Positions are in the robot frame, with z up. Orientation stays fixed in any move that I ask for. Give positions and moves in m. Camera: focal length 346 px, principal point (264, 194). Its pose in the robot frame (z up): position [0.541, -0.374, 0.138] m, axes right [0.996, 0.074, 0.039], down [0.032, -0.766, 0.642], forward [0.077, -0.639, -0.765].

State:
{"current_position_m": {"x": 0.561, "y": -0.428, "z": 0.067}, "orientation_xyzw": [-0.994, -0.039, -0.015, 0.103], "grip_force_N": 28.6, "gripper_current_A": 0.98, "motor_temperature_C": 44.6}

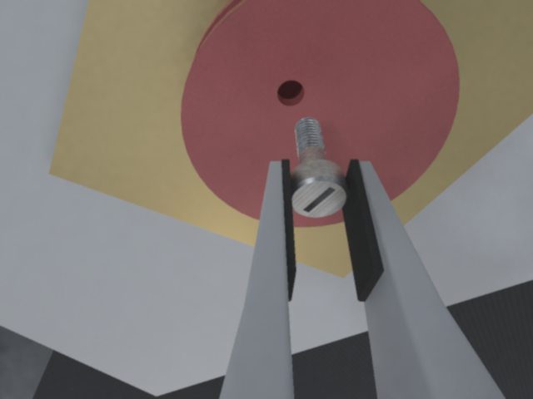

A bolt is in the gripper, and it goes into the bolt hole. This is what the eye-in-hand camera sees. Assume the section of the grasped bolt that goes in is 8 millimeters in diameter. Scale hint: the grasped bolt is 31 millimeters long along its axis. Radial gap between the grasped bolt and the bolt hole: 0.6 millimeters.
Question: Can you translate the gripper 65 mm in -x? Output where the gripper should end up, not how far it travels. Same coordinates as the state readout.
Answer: {"x": 0.496, "y": -0.428, "z": 0.067}
